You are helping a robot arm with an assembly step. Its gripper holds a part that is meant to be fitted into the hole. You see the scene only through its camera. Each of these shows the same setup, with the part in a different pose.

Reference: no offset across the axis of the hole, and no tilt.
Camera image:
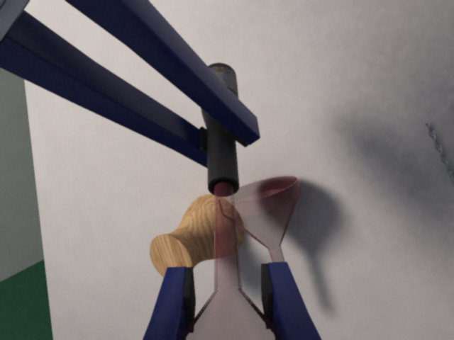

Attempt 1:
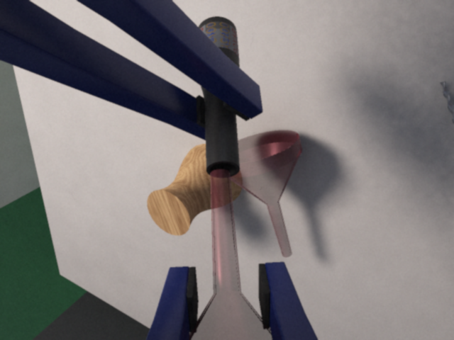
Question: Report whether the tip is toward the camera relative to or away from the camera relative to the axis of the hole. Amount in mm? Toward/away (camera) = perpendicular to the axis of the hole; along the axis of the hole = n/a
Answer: 1 mm away
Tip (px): [220, 173]
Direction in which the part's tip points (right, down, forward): [-0.06, -0.90, 0.44]
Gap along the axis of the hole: 1 mm

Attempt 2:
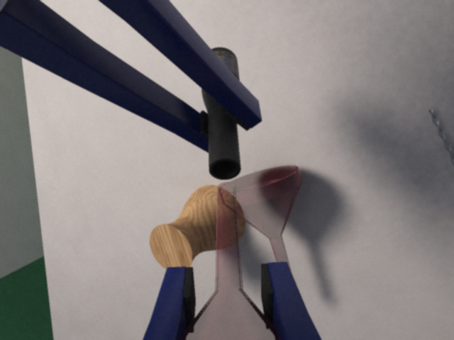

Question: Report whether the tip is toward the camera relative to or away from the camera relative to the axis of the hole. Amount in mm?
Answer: 7 mm away
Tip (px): [226, 187]
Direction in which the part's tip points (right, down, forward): [-0.02, -0.75, 0.66]
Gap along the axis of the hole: 5 mm

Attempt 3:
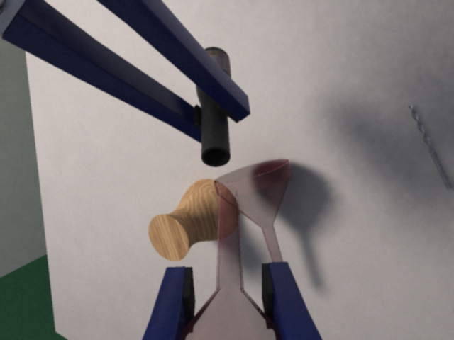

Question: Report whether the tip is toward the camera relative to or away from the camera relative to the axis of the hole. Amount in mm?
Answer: 1 mm away
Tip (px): [228, 191]
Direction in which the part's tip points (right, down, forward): [-0.01, -0.71, 0.71]
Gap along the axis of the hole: 21 mm

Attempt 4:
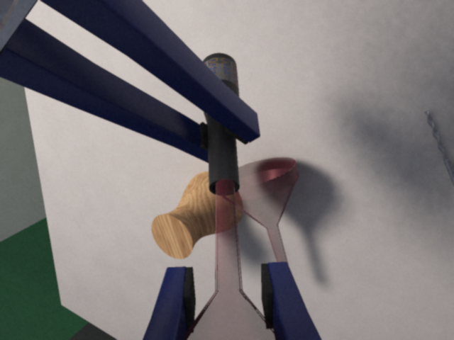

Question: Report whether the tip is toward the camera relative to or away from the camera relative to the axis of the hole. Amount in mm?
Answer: 7 mm toward
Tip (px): [225, 184]
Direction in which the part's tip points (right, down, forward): [-0.03, -0.78, 0.62]
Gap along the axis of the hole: 3 mm

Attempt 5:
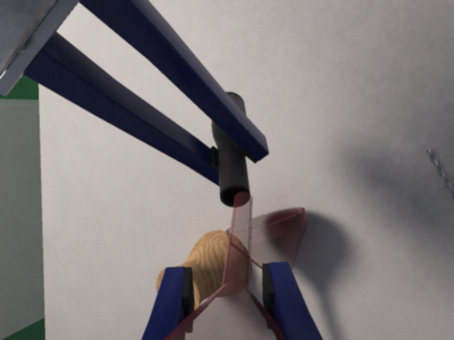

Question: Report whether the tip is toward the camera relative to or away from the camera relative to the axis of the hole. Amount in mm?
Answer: 0 mm
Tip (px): [243, 198]
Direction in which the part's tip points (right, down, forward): [0.09, -0.63, 0.77]
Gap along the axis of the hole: 2 mm

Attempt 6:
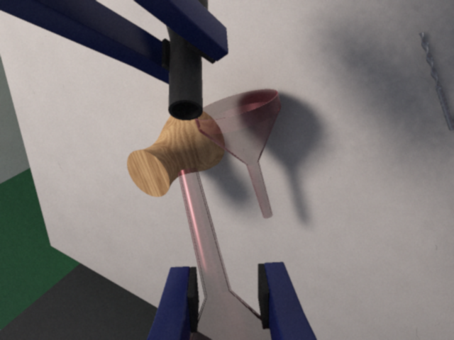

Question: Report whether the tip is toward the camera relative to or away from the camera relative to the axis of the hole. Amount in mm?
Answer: 8 mm away
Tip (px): [187, 171]
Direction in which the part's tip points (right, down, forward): [-0.26, -0.92, 0.29]
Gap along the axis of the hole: 24 mm

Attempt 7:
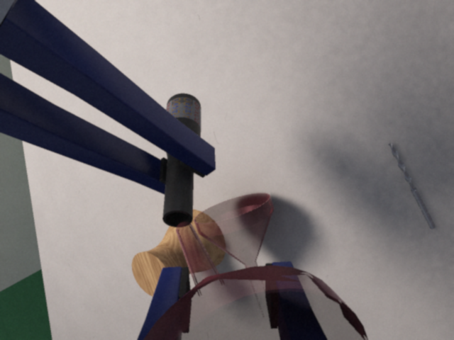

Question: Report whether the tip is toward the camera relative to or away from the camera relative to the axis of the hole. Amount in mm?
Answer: 3 mm away
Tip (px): [184, 229]
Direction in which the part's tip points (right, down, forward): [-0.30, -0.29, 0.91]
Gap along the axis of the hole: 3 mm
